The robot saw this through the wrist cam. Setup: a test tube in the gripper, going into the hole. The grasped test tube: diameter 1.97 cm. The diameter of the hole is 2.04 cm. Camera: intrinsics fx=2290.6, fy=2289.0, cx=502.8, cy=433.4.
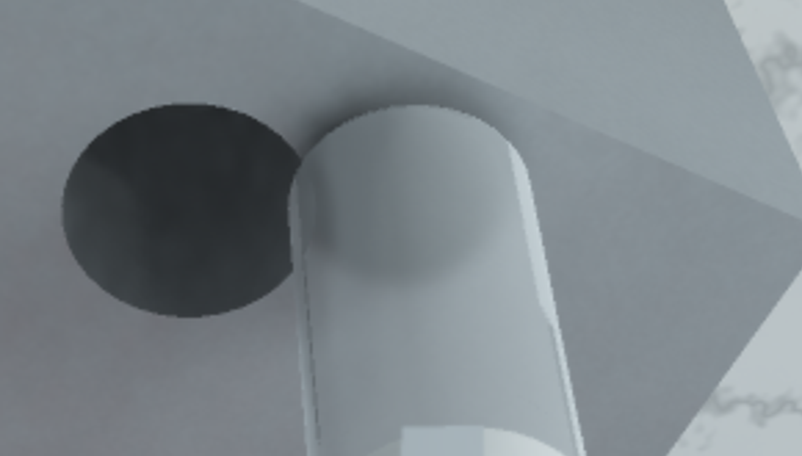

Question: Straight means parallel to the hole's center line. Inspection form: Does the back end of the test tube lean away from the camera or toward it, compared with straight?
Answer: The back end leans 5° away from the camera.
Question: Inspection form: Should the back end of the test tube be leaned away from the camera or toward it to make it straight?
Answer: The back end should be leaned 5° toward the camera.
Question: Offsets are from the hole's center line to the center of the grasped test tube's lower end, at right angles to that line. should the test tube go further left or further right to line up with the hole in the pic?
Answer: further left
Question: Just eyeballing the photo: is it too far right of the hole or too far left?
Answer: It's too far right.
